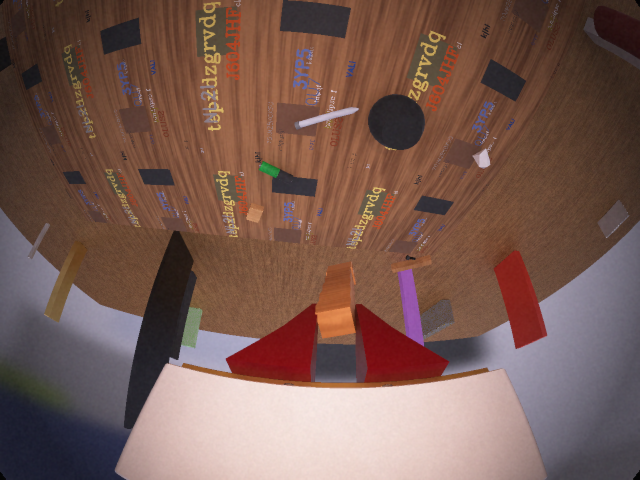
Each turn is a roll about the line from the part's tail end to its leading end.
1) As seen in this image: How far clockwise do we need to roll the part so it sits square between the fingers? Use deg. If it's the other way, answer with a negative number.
+15

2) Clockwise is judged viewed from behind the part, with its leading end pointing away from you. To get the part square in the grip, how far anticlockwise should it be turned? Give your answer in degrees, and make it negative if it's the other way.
-15
